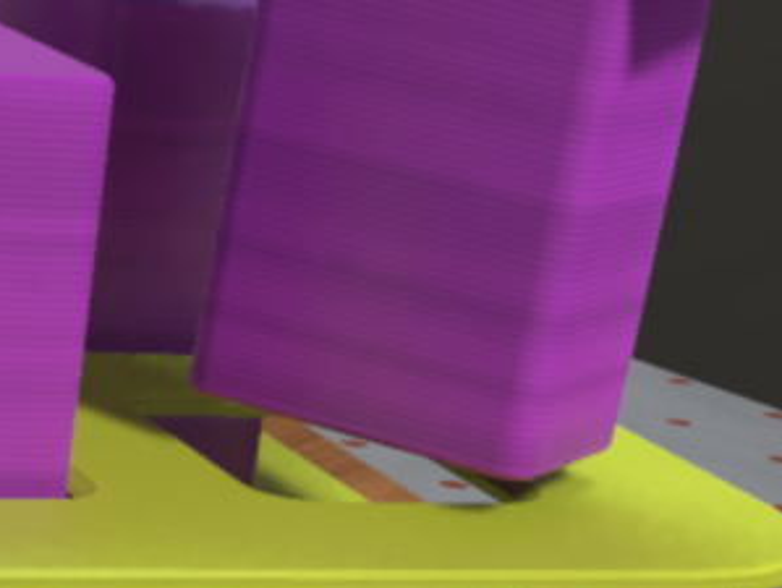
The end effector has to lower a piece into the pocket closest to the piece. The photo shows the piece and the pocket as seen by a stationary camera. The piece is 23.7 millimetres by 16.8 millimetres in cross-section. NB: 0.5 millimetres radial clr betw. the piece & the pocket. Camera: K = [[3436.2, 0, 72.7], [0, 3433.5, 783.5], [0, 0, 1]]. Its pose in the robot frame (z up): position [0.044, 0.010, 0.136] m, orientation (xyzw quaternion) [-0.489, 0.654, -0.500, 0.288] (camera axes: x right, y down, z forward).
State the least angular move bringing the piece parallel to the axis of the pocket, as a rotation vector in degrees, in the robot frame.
[-3, 1, 0]
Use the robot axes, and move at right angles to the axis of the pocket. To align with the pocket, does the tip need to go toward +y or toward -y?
+y
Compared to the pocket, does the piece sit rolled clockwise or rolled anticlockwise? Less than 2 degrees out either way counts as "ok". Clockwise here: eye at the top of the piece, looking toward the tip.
anticlockwise
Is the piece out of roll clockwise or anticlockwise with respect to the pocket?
anticlockwise
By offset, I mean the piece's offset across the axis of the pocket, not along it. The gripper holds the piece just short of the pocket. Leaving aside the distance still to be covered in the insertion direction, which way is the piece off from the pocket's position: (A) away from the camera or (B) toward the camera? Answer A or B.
B
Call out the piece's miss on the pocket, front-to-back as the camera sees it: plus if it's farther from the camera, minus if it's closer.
-2.7 mm
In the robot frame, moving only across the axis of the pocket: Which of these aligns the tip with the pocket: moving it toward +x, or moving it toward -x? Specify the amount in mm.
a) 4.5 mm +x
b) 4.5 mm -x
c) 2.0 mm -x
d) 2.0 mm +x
a
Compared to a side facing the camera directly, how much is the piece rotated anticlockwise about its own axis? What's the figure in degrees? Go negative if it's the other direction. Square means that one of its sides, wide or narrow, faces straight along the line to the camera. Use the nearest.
-22
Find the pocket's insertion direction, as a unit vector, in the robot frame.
[0.00, 0.00, -1.00]
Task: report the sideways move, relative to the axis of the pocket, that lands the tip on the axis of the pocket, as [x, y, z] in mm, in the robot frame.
[4.5, 2.8, 0.0]
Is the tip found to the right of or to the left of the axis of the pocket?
right
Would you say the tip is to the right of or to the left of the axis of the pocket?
right
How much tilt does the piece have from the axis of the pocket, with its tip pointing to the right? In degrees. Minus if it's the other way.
-3
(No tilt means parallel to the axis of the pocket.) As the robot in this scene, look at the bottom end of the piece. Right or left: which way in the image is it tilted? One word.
left
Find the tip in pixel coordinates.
[399, 418]
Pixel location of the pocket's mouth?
[324, 443]
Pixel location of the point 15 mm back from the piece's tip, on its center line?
[447, 184]
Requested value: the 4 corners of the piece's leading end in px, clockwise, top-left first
[175, 387], [291, 357], [619, 449], [521, 487]
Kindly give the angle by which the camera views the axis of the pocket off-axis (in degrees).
77
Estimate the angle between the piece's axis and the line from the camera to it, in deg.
78
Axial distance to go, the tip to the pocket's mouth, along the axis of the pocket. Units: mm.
2.9 mm
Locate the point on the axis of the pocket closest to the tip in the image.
[330, 399]
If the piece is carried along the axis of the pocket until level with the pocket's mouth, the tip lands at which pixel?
[393, 463]
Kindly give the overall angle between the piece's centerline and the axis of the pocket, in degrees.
3
